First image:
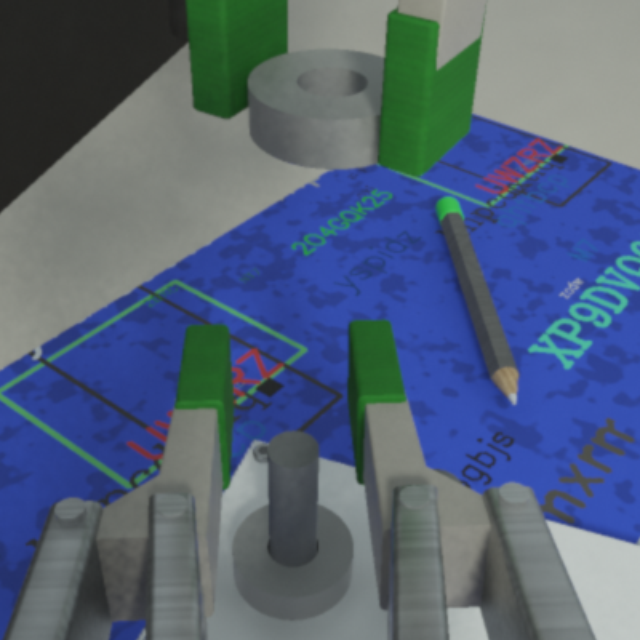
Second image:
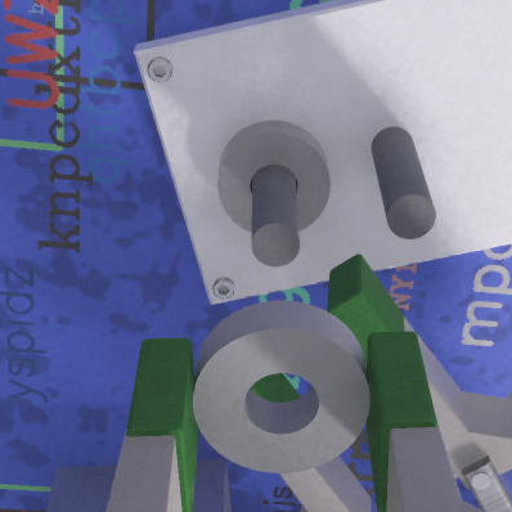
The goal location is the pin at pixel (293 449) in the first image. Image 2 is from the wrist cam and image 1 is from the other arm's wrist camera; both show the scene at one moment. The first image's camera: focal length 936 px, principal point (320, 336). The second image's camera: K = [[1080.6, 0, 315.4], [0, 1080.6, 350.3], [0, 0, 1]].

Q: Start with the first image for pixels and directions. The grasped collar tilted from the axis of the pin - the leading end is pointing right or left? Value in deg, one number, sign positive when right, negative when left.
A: 0
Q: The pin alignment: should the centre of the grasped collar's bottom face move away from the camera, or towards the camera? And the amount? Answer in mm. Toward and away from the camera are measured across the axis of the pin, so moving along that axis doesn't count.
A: 10 mm towards
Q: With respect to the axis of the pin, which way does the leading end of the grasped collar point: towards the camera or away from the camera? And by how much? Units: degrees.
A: 0°
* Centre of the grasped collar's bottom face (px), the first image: (331, 130)
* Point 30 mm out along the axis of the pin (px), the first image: (293, 346)
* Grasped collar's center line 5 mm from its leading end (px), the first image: (331, 105)
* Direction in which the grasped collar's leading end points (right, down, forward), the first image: [-0.02, 0.78, 0.63]
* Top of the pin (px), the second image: (275, 245)
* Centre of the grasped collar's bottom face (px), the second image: (280, 373)
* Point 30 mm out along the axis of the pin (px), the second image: (277, 308)
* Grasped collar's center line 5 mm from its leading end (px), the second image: (281, 389)
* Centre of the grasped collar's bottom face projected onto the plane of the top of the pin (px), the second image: (275, 198)
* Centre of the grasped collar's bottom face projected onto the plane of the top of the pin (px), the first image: (322, 417)
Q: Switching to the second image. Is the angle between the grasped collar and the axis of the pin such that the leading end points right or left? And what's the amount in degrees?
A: 0°
